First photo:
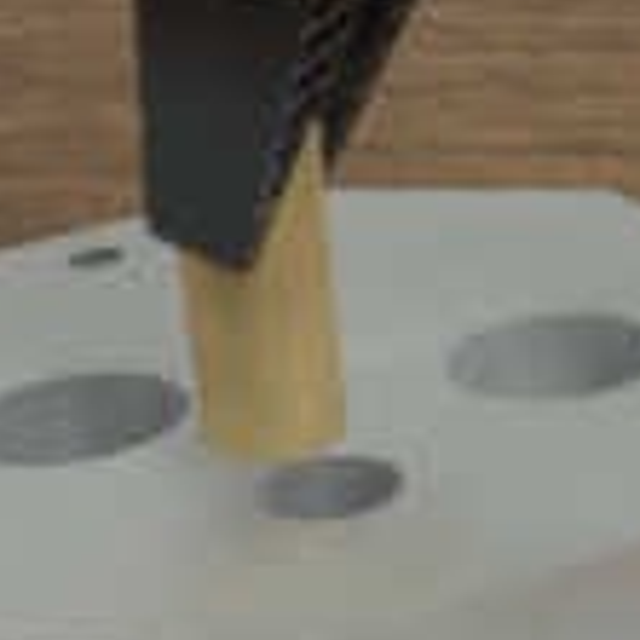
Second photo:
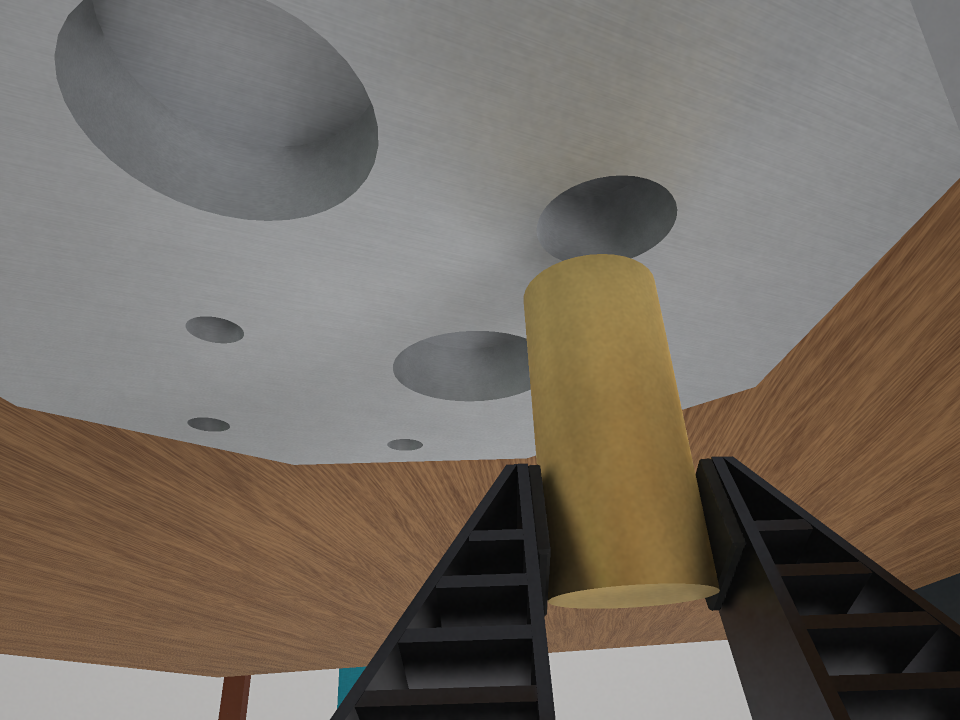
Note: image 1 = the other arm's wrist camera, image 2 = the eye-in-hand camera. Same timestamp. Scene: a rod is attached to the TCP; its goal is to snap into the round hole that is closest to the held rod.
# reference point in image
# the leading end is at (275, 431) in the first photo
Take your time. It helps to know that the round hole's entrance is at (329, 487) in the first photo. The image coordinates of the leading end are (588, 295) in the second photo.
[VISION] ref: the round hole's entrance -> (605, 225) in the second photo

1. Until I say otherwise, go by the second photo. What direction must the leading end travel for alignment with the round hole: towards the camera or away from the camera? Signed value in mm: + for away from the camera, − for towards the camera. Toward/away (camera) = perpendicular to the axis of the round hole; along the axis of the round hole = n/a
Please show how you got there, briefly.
The second photo: leading end at (588, 295), round hole at (605, 225)
The first photo: leading end at (275, 431), round hole at (329, 487)
Let g be the gap along the axis, d the offset away from the second photo's camera, and s the offset to the right in the second photo
s ≈ -4.7 mm
In the second photo it looks 11.7 mm out along the axis: 0.79 g + 0.61 d + 0.02 s = 11.7
In the first photo it looks -7.5 mm across the axis (right is positive): -0.99 d - 0.15 s = -7.5
Solving: g = 8.5 mm, d = 8.3 mm
Final answer: -8.3
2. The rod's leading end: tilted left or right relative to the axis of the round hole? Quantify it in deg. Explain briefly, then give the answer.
Leading end at (588, 295)
50 mm back along its center line: (630, 584)
If it were straight, that would be at (625, 586)
The difference has a component of 4.8 px right
At about 7.1 px/mm, that's 4.8 / 7.1 = 0.7 mm
Its back end leans asin(0.7 / 50) = 1° that way, so its leading end points left
Final answer: left, 1°
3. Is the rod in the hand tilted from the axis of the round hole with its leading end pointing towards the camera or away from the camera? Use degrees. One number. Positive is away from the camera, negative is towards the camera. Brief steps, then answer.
If it were straight, the rod would be seen about 58° from end-on
It's seen about 56° from end-on
Its back end leans 58 - 56 = 2° towards the camera, so its leading end points away from the camera
Final answer: 2
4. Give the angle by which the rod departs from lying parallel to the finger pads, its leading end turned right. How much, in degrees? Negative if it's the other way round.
0
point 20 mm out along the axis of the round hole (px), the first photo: (313, 373)
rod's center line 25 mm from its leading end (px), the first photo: (258, 287)
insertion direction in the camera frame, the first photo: [0.08, 0.87, 0.48]
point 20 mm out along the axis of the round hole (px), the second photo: (620, 324)
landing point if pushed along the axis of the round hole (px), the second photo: (583, 256)
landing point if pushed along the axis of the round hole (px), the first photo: (282, 478)
